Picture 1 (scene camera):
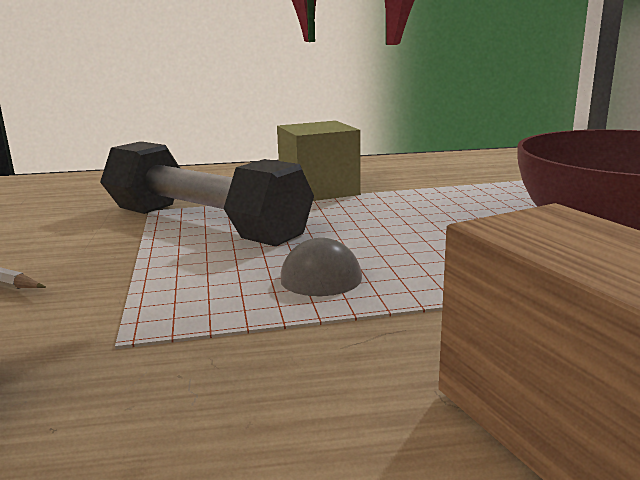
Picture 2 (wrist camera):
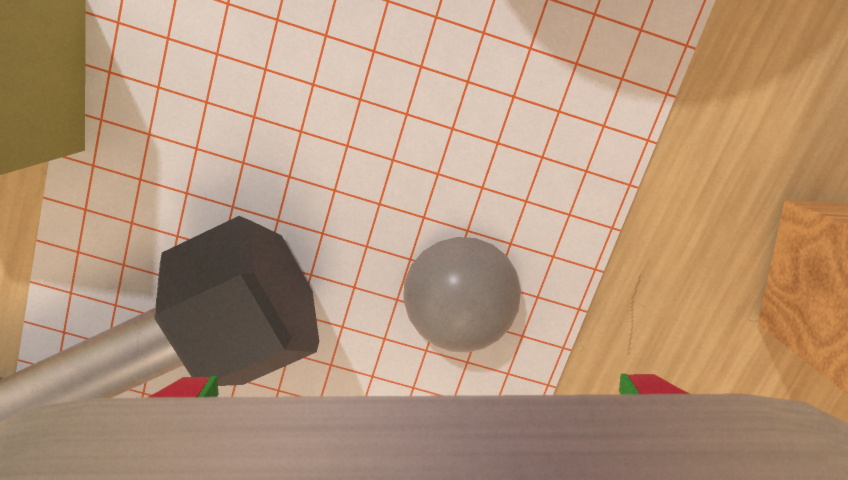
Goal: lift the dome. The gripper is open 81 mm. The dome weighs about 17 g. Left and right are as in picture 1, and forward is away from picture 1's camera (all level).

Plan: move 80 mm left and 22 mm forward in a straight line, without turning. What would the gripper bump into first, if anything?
Nothing
